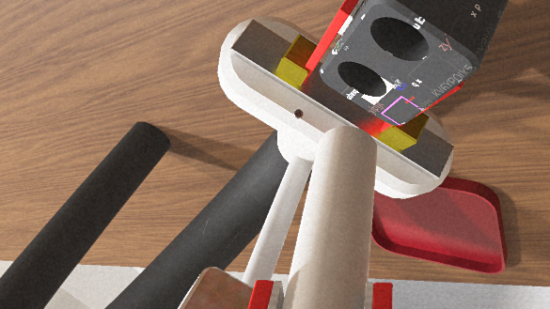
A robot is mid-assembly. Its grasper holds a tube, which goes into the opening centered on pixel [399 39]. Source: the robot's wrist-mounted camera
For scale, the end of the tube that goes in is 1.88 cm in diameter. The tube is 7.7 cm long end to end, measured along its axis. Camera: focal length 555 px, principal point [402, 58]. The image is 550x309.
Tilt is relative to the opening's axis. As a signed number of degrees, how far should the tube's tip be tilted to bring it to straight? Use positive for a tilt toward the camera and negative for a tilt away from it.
+30.7°
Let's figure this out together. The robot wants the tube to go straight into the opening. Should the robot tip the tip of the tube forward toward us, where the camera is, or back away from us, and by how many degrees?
Forward toward us, 30.7 degrees.
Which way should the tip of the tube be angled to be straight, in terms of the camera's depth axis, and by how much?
Toward the camera, 30.7°
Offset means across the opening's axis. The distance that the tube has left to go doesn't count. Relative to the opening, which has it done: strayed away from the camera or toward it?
away
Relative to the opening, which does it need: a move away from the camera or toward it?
toward
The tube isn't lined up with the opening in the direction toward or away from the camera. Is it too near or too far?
Too far
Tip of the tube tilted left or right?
Left
